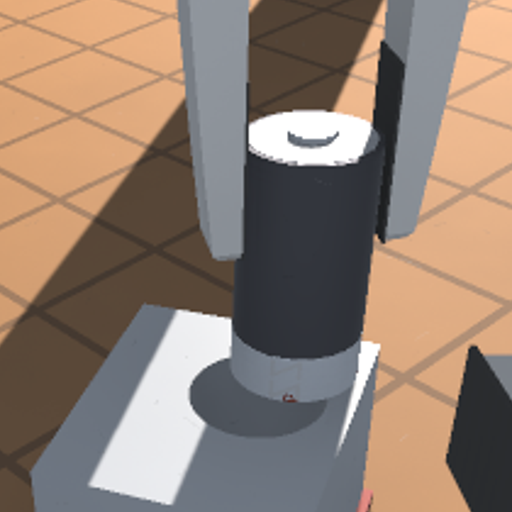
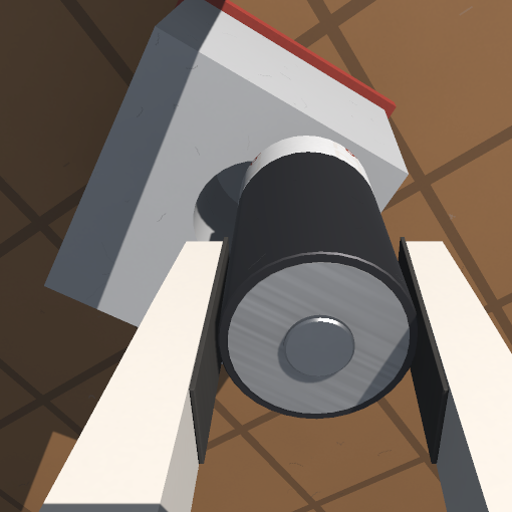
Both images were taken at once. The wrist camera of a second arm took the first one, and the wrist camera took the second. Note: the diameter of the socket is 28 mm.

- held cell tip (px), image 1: x=293, y=367
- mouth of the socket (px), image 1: x=257, y=394
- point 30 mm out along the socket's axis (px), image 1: x=262, y=266
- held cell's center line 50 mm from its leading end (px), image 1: x=312, y=136
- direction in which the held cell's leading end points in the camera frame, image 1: [0.05, 0.80, 0.60]
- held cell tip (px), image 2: x=305, y=199
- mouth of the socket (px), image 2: x=261, y=225
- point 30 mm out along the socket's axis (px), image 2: x=251, y=307
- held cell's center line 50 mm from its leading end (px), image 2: x=318, y=343
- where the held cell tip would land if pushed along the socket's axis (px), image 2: x=305, y=198
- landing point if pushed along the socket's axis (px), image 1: x=293, y=370
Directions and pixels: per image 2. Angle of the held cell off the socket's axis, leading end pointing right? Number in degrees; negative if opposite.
-1.6
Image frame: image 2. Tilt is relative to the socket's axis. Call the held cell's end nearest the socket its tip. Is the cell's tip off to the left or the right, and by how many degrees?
The left, 1.6°
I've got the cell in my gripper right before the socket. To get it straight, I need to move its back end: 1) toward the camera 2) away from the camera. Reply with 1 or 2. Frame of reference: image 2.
2
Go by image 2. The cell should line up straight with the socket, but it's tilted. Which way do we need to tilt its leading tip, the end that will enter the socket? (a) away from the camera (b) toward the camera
b
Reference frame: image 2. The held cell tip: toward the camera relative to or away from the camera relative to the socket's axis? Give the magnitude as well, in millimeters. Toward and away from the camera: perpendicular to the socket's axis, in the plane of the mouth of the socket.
toward, 6.7 mm
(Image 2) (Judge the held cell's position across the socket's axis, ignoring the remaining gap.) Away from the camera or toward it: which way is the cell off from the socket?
toward
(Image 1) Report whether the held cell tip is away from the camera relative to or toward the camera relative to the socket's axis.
away
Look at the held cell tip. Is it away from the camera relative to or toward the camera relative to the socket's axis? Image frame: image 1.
away
